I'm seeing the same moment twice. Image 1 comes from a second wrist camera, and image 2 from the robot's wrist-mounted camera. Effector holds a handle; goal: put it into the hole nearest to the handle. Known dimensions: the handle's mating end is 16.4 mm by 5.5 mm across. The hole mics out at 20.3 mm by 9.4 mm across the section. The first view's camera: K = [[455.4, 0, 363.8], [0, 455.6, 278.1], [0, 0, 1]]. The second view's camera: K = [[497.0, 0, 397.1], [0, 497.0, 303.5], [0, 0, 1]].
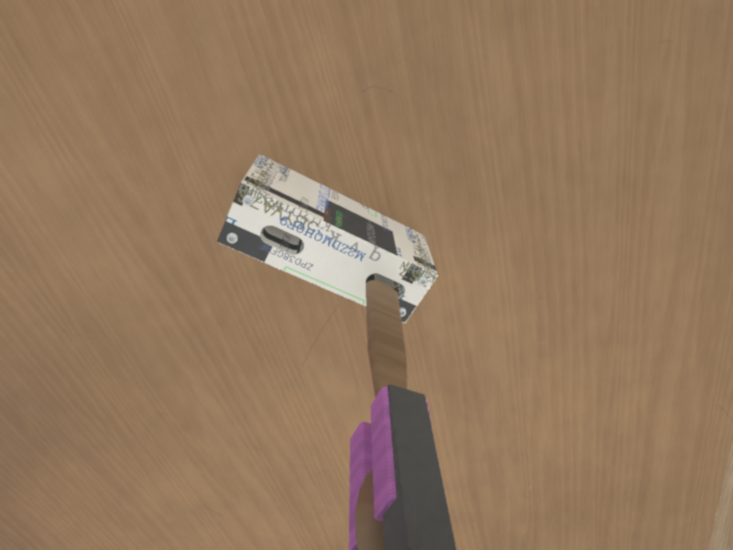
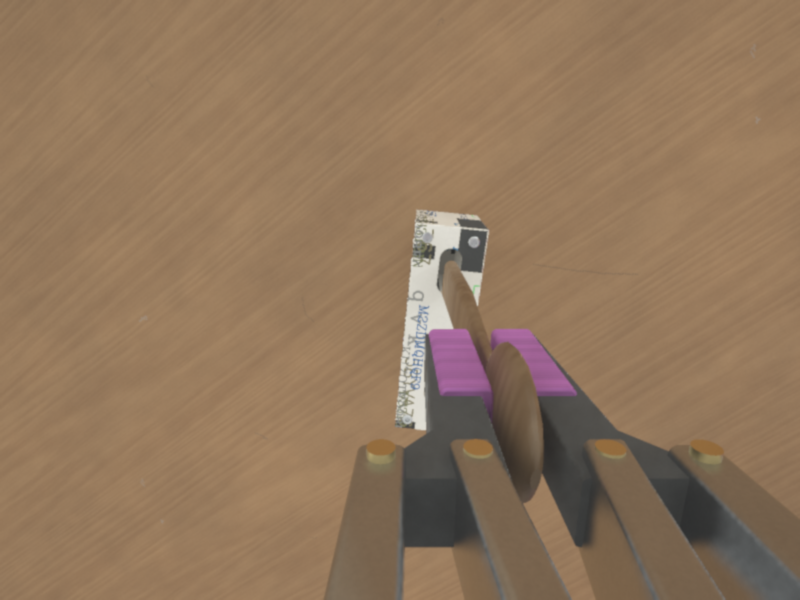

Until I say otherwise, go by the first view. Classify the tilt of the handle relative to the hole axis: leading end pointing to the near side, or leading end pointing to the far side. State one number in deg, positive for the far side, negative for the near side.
-3
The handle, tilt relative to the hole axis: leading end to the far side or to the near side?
near side
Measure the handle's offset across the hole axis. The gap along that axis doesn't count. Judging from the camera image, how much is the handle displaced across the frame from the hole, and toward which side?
1.9 mm toward the left
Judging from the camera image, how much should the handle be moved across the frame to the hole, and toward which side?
1.9 mm toward the right
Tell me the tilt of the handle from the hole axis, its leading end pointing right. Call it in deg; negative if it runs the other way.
1
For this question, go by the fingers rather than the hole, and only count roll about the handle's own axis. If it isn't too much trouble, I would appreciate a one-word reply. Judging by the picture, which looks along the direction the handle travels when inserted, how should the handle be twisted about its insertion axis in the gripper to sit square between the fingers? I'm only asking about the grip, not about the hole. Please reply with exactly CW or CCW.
CCW
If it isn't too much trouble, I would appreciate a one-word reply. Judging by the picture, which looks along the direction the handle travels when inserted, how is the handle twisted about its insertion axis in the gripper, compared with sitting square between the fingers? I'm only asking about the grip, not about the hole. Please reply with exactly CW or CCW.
CW
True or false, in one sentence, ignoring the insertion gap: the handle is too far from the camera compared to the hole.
False, it is not too far from the camera.
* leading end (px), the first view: [381, 285]
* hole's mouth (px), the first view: [385, 286]
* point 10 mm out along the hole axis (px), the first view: [387, 297]
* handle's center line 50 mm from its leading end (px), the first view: [387, 358]
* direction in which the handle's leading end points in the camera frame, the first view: [-0.02, -0.54, 0.84]
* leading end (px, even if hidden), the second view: [448, 277]
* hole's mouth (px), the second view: [449, 271]
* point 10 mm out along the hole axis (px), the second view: [450, 277]
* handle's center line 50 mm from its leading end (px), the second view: [464, 313]
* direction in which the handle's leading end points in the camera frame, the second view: [-0.01, -0.29, 0.96]
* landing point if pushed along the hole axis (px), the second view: [448, 277]
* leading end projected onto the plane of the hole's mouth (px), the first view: [381, 284]
